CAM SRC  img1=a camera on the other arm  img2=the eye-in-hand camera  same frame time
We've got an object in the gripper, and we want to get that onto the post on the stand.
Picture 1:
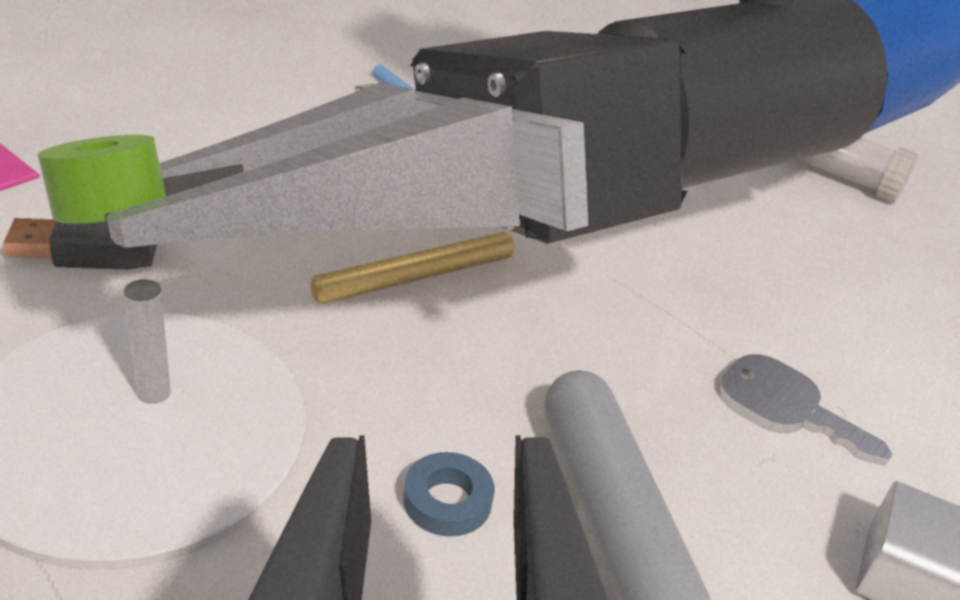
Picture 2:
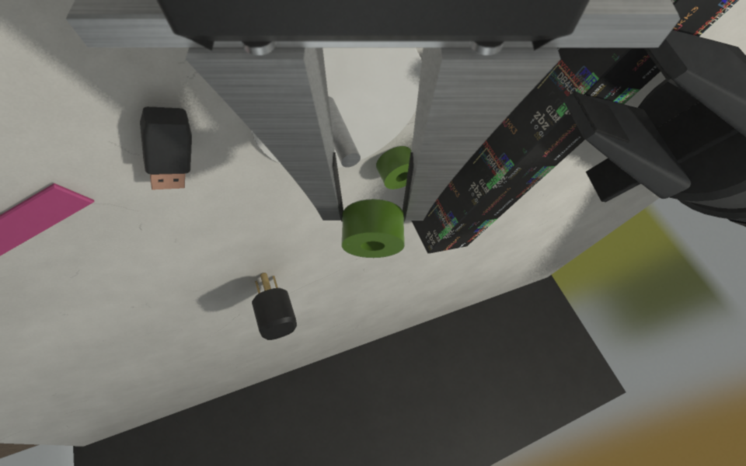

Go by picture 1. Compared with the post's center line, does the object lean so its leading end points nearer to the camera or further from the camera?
Nearer
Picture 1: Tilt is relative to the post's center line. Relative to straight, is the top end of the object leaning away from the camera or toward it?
It leans 21 degrees away from the camera.
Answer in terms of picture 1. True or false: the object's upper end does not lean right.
true
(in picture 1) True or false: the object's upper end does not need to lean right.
false
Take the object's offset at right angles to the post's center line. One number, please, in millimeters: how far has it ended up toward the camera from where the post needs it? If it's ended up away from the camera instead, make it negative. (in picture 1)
+1 mm
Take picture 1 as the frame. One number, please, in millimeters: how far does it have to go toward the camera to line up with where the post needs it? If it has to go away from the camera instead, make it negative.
-1 mm
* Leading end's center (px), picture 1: [110, 208]
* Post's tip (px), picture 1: [142, 290]
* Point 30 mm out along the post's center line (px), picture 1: [128, 167]
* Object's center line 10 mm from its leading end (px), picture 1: [99, 158]
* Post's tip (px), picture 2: [351, 160]
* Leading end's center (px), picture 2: [373, 214]
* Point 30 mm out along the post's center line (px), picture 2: [381, 228]
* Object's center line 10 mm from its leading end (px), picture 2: [373, 239]
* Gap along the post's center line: 22 mm
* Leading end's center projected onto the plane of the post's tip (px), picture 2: [352, 167]
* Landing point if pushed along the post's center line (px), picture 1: [121, 295]
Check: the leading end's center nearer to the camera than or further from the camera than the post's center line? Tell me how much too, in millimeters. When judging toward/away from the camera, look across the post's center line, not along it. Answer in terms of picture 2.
4 mm further
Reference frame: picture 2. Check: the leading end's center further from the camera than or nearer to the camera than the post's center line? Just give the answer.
Further
